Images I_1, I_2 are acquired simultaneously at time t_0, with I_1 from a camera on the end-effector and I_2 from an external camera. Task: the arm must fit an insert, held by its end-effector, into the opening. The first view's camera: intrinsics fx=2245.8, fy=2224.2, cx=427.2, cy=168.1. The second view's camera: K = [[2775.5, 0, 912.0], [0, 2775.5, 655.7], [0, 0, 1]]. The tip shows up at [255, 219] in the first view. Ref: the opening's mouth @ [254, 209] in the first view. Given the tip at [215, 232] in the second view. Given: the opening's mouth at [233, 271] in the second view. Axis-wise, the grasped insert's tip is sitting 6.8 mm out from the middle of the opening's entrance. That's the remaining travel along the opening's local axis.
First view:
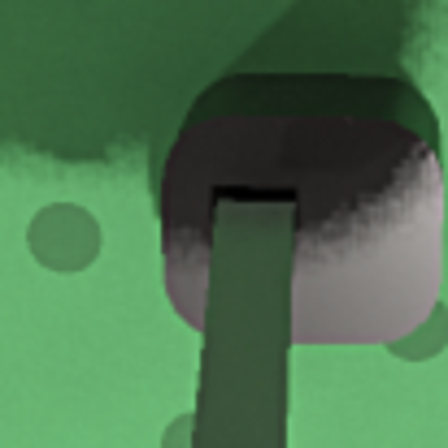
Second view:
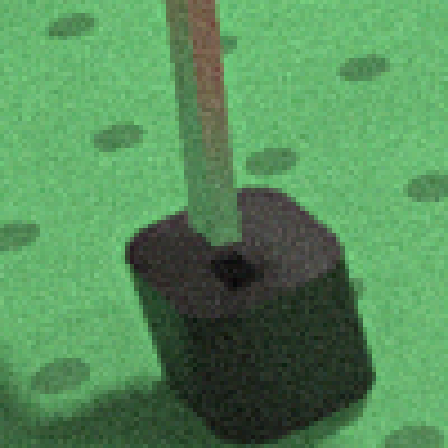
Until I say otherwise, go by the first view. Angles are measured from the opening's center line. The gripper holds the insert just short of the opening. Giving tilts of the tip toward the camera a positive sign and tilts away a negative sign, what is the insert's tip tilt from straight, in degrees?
+10°

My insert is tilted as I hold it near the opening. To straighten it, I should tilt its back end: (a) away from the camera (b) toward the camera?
b

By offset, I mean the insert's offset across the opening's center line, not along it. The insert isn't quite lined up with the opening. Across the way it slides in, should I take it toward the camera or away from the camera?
away

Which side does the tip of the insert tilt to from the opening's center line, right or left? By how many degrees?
Left, 5°

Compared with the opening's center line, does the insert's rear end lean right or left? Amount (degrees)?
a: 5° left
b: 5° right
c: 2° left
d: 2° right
b
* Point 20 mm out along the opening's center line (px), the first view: [240, 260]
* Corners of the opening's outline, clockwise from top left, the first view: [211, 185], [298, 187], [297, 233], [212, 231]
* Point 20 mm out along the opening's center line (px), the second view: [199, 153]
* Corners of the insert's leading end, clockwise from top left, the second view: [190, 224], [217, 218], [241, 239], [214, 246]
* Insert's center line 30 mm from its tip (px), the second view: [193, 34]
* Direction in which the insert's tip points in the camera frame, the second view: [-0.04, 0.83, 0.56]
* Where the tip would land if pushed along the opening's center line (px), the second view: [227, 271]
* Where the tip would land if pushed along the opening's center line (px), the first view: [260, 202]
